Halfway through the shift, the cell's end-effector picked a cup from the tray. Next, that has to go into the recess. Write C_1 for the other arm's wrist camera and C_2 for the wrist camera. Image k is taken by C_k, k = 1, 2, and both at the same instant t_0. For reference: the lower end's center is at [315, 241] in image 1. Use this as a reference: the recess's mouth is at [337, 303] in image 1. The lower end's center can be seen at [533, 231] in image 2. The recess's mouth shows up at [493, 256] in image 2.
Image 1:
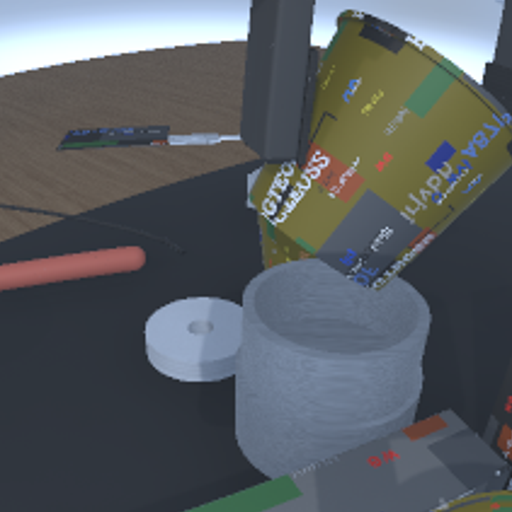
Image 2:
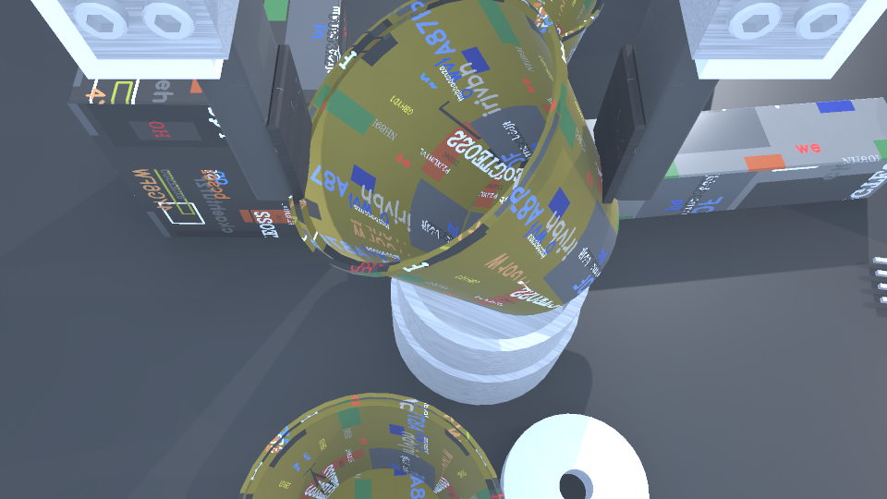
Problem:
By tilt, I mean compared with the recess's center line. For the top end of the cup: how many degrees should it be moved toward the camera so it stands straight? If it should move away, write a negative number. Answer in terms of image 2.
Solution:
-12°
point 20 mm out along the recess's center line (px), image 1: [345, 238]
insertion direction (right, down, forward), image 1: [-0.09, 0.80, 0.59]
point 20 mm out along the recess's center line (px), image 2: [502, 220]
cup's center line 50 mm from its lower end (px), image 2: [413, 122]
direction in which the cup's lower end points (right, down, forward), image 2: [0.54, 0.38, 0.75]
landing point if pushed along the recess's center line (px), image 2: [521, 265]
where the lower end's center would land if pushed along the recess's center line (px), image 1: [309, 302]
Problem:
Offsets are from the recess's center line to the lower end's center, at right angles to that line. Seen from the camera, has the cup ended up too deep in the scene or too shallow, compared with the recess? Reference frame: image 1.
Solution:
Too shallow
